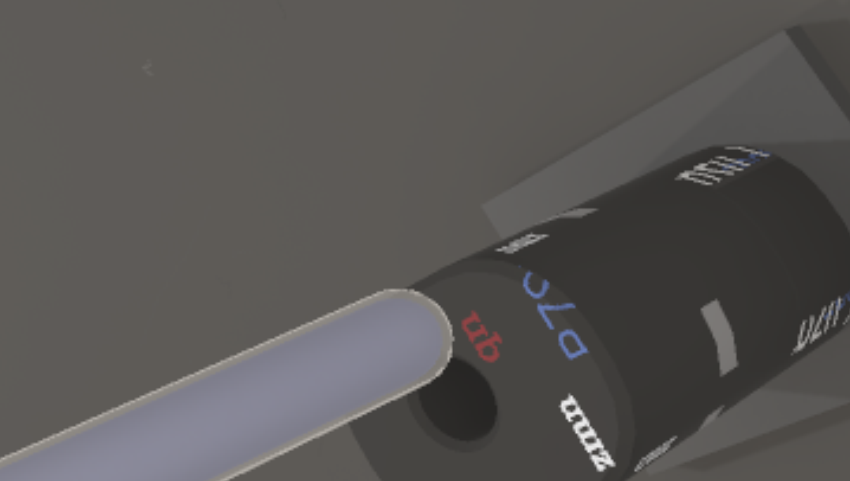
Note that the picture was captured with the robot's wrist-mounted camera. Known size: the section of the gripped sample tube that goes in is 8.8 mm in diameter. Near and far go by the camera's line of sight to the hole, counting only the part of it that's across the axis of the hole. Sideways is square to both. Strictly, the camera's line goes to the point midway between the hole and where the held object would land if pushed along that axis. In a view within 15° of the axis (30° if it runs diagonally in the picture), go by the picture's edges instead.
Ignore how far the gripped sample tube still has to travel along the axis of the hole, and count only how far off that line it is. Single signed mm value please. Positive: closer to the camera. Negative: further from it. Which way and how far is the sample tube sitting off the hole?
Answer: 21
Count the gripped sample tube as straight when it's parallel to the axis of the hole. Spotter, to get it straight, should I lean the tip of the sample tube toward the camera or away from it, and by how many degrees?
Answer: Away from the camera, 11°
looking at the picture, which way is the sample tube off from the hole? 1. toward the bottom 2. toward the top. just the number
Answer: 2
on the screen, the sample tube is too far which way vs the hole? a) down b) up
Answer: b
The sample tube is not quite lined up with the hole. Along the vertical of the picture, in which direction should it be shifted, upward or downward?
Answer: Downward
